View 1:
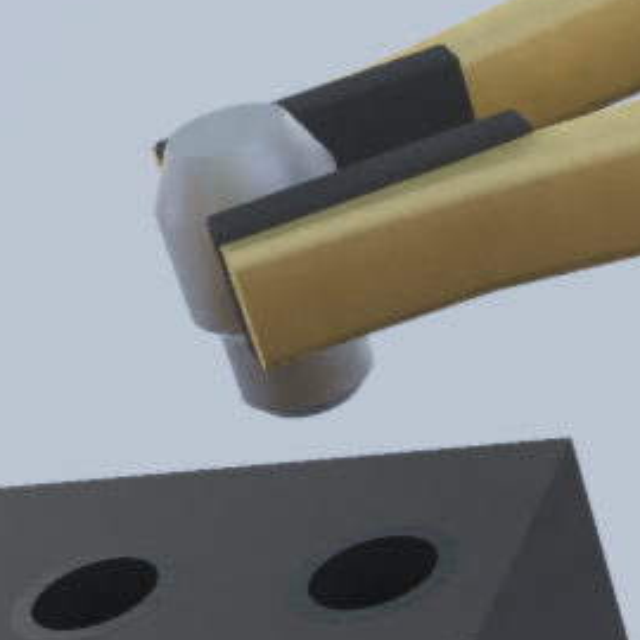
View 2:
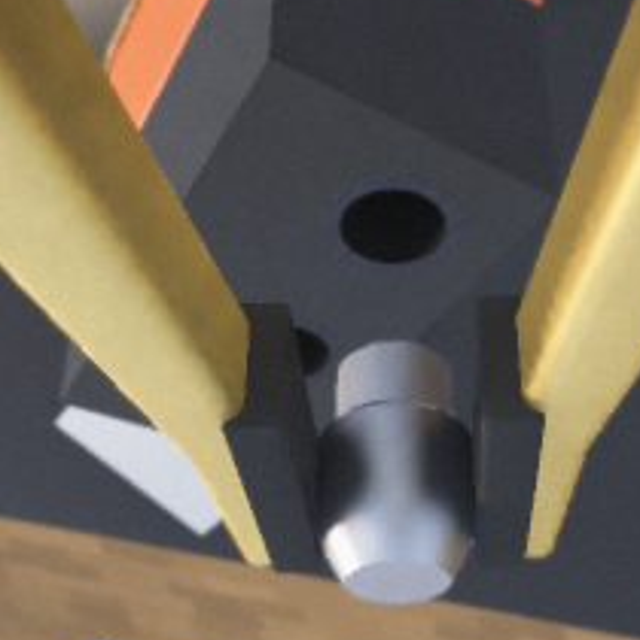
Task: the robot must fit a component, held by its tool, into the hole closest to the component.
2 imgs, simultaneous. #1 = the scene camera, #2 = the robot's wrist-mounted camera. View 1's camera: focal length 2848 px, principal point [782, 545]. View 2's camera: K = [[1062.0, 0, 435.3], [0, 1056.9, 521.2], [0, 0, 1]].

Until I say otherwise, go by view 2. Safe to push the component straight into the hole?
Yes. It's lined up and straight, so push it straight in.
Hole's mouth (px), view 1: [373, 572]
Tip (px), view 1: [313, 394]
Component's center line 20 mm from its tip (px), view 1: [263, 244]
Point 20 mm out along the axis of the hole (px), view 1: [326, 433]
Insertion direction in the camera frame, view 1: [0.20, 0.84, 0.51]
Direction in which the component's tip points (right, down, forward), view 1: [0.20, 0.84, 0.51]
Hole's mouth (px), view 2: [393, 227]
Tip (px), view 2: [394, 362]
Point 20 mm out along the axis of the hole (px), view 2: [394, 332]
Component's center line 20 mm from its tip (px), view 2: [396, 484]
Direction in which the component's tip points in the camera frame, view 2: [-0.03, -0.89, 0.45]
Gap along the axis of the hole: 25.5 mm
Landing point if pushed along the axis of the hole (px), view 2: [393, 227]
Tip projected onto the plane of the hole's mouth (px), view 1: [373, 572]
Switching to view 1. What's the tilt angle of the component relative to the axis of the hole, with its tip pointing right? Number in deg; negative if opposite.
0
